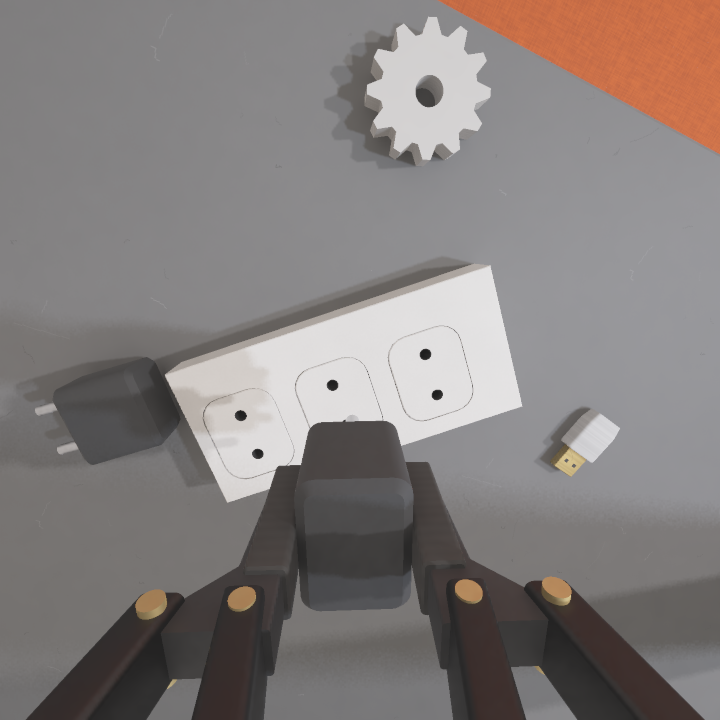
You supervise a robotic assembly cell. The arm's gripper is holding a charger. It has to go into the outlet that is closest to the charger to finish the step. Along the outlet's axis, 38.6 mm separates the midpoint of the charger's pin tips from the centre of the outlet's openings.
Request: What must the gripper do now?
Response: Swing the charger's tail end 2° to the right, pivoting on its tip. Twist it 17° anticlockwise, as seen from its tail end. Shift the charger 3.7 mm to the left. Then slide it straight in.
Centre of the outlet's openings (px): (339, 405)
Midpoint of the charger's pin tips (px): (352, 446)
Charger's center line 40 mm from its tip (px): (354, 526)
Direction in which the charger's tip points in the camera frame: [-0.03, -0.27, 0.96]
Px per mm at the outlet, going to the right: 2.4
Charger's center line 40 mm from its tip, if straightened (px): (360, 525)
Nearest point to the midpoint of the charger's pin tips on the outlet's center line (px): (341, 448)
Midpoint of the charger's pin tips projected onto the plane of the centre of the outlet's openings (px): (348, 403)
